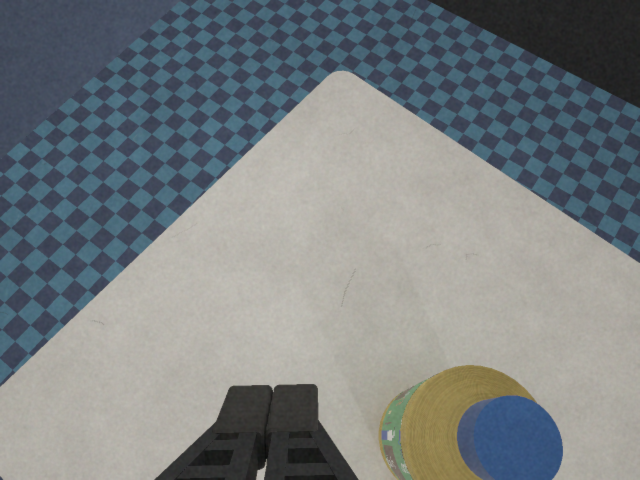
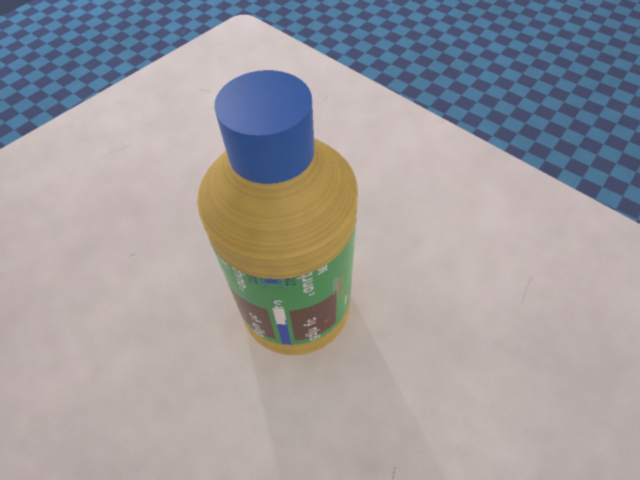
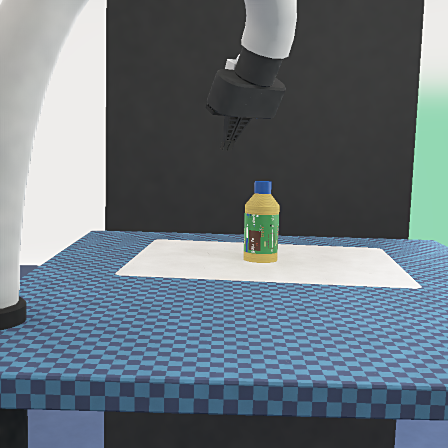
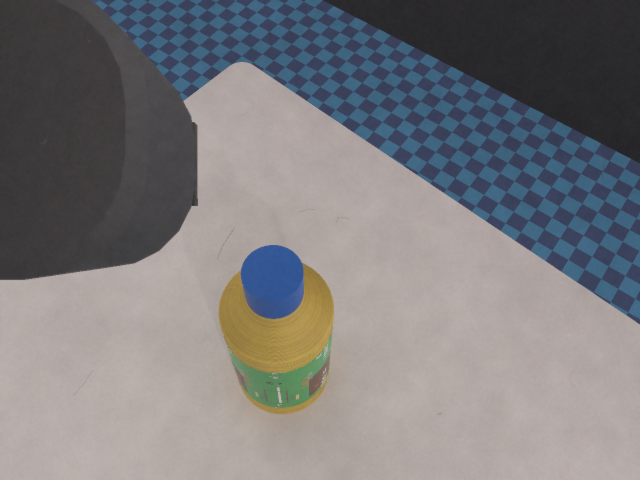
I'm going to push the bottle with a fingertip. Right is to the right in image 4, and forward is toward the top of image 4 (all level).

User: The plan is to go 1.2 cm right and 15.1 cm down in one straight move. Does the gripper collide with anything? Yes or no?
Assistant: Yes
